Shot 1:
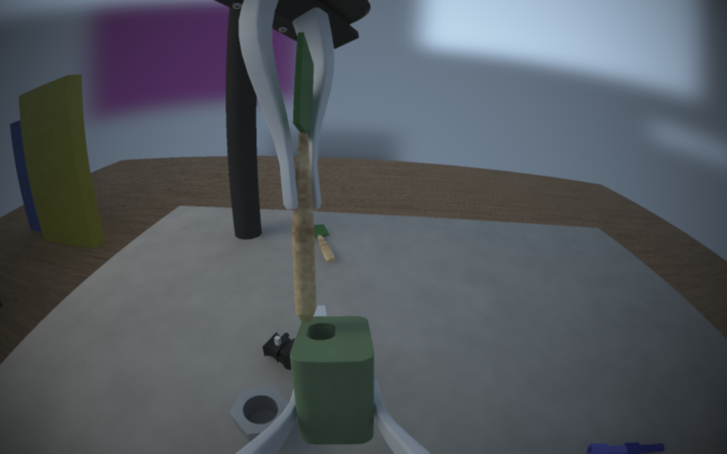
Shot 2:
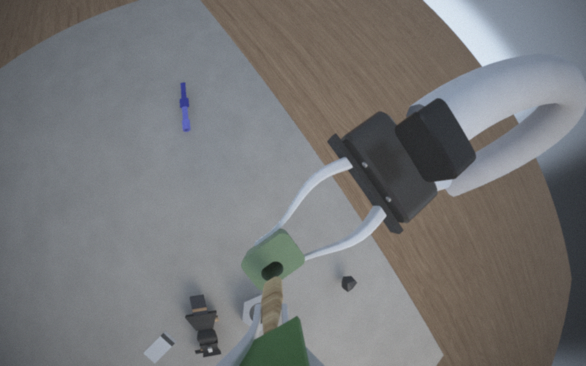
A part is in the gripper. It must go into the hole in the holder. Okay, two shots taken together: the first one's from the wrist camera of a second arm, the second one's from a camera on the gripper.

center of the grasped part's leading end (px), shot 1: (306, 318)
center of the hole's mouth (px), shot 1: (321, 331)
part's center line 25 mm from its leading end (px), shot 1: (304, 259)
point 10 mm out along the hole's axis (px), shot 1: (320, 308)
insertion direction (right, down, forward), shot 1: [0.01, 1.00, 0.07]
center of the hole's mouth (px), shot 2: (272, 271)
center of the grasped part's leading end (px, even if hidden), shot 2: (273, 282)
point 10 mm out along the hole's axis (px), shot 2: (272, 274)
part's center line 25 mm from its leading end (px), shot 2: (272, 294)
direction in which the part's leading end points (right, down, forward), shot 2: [-0.05, 0.08, 1.00]
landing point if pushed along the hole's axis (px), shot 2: (273, 280)
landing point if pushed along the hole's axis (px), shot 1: (307, 327)

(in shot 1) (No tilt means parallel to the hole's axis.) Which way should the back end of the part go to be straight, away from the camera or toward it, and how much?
Toward the camera, 2 degrees.

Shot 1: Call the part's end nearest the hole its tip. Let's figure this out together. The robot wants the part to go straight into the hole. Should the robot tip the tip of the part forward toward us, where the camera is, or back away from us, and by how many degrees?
Back away from us, 2 degrees.

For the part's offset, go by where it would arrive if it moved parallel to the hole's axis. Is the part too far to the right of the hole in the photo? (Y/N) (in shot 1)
N

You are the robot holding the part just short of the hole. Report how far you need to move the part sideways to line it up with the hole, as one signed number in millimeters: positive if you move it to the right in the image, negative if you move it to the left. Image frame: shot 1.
+6 mm

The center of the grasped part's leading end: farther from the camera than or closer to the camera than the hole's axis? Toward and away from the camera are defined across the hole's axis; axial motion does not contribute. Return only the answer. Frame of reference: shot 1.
farther

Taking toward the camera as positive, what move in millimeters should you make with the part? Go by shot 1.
5 mm

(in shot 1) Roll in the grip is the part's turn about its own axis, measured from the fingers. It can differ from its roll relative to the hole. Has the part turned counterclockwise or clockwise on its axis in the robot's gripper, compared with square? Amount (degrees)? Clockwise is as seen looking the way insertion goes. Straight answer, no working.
32° counterclockwise

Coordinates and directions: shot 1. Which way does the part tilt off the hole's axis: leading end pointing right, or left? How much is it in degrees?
0°

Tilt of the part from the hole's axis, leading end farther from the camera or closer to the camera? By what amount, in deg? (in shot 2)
1° closer
